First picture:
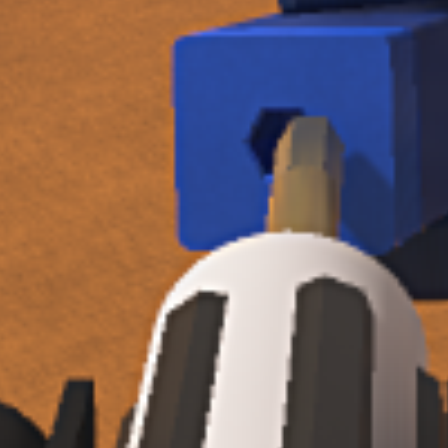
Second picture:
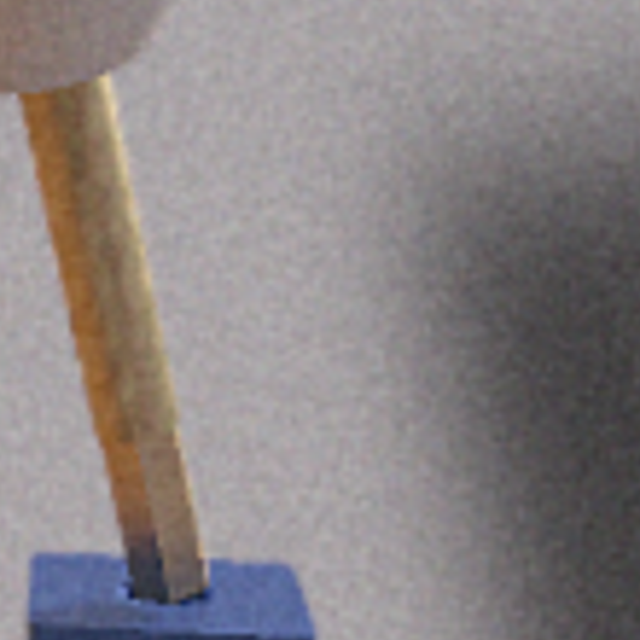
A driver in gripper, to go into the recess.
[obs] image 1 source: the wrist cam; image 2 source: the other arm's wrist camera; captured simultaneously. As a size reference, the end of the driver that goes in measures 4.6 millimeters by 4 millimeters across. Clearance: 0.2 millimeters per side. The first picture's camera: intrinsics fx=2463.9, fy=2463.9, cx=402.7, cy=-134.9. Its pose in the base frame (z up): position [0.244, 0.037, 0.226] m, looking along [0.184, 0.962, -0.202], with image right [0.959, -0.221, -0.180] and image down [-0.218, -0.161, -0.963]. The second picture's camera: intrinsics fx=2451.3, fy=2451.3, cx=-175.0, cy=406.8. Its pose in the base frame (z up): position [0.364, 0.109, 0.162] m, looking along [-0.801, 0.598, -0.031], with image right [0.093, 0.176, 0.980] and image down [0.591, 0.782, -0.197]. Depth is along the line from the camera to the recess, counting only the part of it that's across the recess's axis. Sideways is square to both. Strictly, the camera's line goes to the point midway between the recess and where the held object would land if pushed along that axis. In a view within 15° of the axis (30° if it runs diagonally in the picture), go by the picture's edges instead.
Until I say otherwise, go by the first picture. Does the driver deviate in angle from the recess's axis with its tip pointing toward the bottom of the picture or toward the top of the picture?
Up
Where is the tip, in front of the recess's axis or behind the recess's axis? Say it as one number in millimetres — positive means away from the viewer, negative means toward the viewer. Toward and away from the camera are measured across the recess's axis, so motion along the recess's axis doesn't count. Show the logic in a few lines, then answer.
The first picture: tip at [310, 143], recess at [282, 144]
The second picture: tip at [172, 587], recess at [166, 591]
Let g be the gap along the axis, d the offset away from the first picture's camera, and s the offset downward in the first picture
s ≈ 0.7 mm
In the first picture it looks -1.8 mm out along the axis: 0.33 g + 0.94 d - 0.01 s = -1.8
In the second picture it looks 0.3 mm out along the axis: 0.97 g + 0.23 d - 0.11 s = 0.3
Solving: g = 0.9 mm, d = -2.2 mm
Final answer: -2.2
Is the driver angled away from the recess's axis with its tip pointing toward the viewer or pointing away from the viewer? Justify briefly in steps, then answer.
Tip at [310, 143]
30 mm back along its center line: [292, 333]
If it were straight, that would be at [158, 210]
The difference has a component of 64.5 px toward the viewer
At about 16.27 px/mm, that's 64.5 / 16.27 = 4.0 mm
Its rear end leans asin(4.0 / 30) = 8° that way, so its tip points away from the viewer
Final answer: Away
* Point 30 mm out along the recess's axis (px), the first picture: [125, 210]
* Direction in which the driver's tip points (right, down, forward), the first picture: [0.00, -0.26, 0.97]
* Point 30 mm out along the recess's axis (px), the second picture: [194, 45]
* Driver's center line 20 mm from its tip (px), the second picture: [99, 251]
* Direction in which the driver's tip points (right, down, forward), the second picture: [0.24, 0.89, 0.39]
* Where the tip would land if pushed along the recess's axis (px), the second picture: [171, 603]
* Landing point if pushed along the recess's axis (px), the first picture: [314, 141]
